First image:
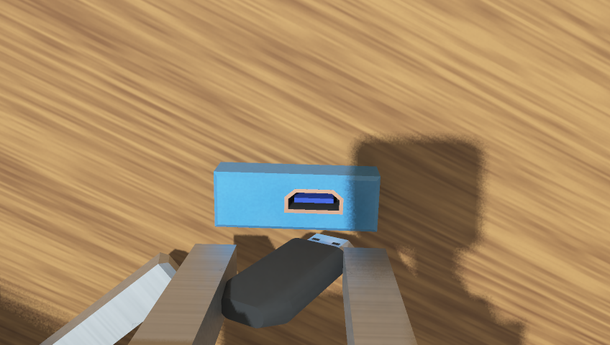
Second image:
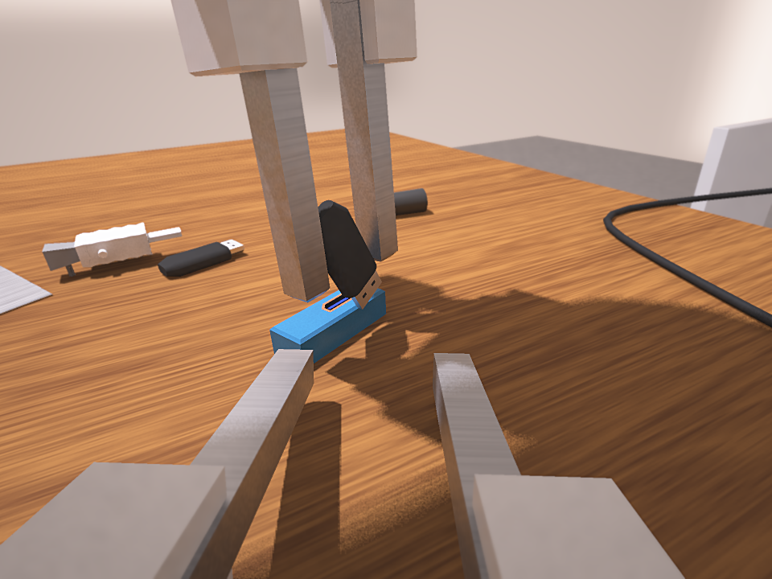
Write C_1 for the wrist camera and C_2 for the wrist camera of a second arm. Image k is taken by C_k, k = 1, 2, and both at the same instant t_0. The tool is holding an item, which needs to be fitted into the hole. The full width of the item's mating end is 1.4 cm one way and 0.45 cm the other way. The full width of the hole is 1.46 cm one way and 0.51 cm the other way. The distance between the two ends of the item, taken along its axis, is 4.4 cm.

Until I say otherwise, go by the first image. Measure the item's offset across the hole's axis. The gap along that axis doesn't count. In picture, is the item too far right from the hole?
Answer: Yes
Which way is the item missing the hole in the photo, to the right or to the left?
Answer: It's missing it to the right.
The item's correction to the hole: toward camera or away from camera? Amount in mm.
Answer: Toward camera, 11.3 mm.
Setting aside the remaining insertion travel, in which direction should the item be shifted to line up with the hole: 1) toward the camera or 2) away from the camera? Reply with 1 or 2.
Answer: 1
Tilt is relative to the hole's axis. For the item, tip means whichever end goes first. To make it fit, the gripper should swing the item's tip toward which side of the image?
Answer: Left
